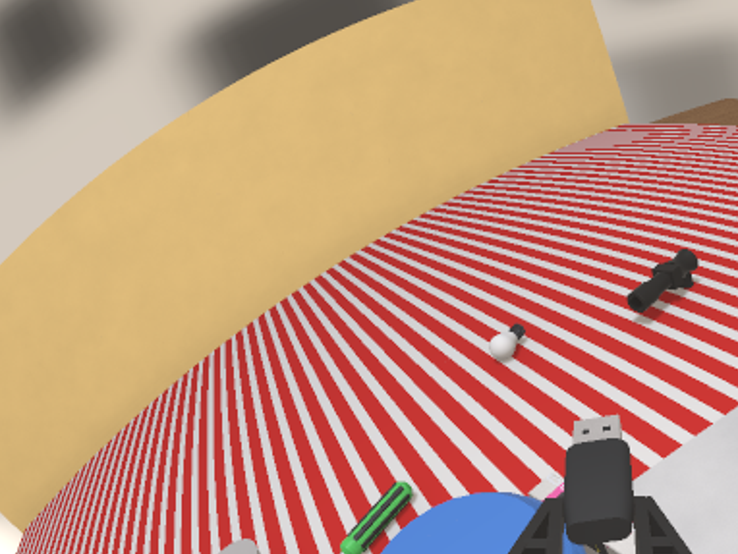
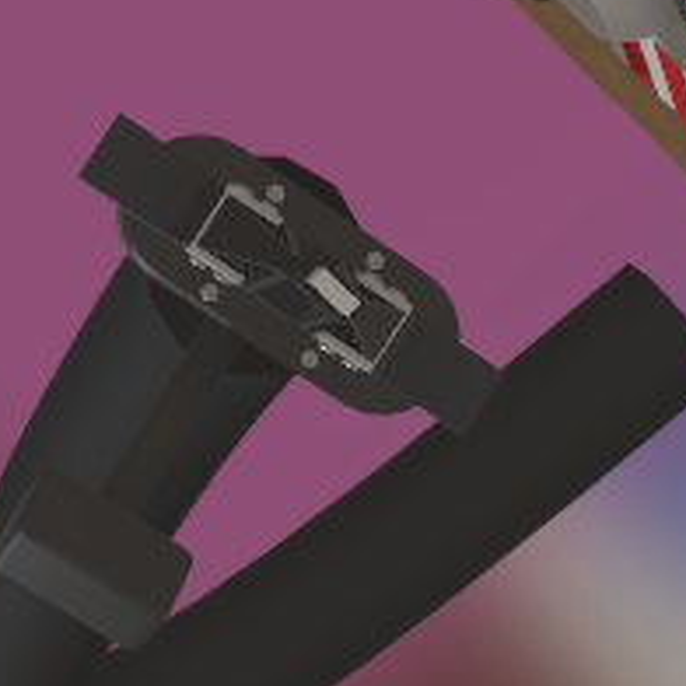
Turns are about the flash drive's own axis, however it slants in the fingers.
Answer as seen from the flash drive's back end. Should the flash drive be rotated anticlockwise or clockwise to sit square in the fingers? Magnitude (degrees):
Clockwise, 10°
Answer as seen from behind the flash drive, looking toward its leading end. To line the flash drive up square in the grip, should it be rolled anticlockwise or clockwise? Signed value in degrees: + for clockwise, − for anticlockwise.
10
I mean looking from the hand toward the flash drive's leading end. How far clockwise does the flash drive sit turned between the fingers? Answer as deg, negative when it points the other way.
-10
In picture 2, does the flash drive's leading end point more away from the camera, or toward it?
Toward
